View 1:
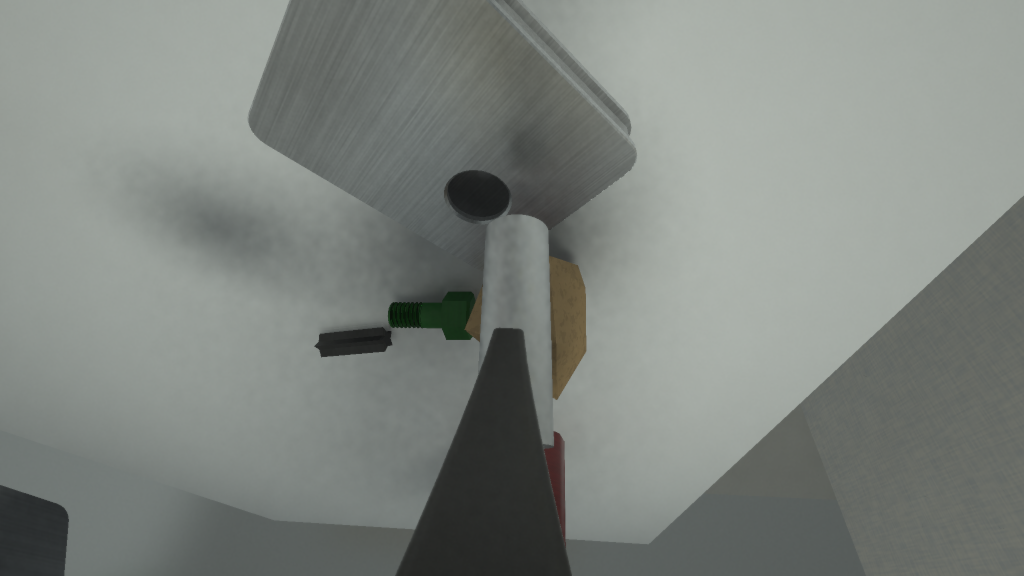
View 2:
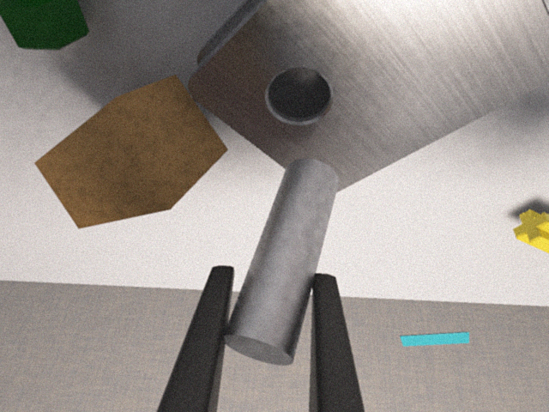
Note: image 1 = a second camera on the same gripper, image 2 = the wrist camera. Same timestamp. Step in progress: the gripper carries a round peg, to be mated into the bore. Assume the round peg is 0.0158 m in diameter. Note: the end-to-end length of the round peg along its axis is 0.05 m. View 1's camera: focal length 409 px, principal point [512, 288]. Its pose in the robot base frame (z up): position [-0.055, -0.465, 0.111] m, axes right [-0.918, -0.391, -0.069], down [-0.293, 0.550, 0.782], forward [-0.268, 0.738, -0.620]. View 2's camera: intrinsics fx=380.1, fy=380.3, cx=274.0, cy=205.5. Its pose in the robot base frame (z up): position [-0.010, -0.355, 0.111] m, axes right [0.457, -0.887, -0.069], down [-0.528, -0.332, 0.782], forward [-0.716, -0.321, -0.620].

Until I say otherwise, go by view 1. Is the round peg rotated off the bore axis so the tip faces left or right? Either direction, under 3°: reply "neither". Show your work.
Tip at [517, 233]
20 mm back along its center line: [516, 306]
If it were straight, that would be at [511, 296]
The difference has a component of 7.0 px right
At about 4.41 px/mm, that's 7.0 / 4.41 = 1.6 mm
Its rear end leans asin(1.6 / 20) = 5° that way, so its tip points left
Final answer: left
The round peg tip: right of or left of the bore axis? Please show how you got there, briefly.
Tip at [517, 233], bore at [477, 198]
Gap along the axis ≈ 19.5 mm
Pushed straight in, it lands at [521, 184]
Its miss has a component of 41.0 px right
Scale that way ≈ 3.49 px/mm
Offset = 41.0 / 3.49 = 11.7 mm
Final answer: right
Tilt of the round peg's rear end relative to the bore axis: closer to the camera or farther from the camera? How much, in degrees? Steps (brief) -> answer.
Tip at [517, 233]
20 mm back along its center line: [516, 306]
If it were straight, that would be at [511, 296]
The difference has a component of 11.0 px farther from the camera
At about 2.65 px/mm, that's 11.0 / 2.65 = 4.2 mm
Its rear end leans asin(4.2 / 20) = 12° that way, so its tip points closer to the camera
Final answer: 12° farther
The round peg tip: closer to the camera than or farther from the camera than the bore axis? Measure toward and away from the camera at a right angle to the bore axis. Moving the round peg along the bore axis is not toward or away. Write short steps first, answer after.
View 1: tip at [517, 233], bore at [477, 198]
View 2: tip at [311, 178], bore at [299, 98]
Let g be the gap along the axis, d the offset away from view 1's camera, and s the offset to the right in view 1
s ≈ 11.8 mm
In view 1 it looks 6.3 mm out along the axis: 0.65 g + 0.76 d - 0.06 s = 6.3
In view 2 it looks 4.7 mm across the axis (right is positive): -0.98 d - 0.22 s = 4.7
Solving: g = 19.5 mm, d = -7.4 mm
Final answer: closer
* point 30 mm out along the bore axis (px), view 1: [463, 277]
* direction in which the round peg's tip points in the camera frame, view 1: [0.02, -0.90, 0.44]
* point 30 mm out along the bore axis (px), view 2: [295, 172]
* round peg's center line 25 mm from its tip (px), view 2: [288, 251]
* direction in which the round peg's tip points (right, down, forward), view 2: [0.29, -0.77, 0.57]
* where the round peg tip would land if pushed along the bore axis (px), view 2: [312, 133]
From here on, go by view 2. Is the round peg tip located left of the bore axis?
no
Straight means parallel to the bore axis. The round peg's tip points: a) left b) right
b
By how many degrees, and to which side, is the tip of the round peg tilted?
13° to the right
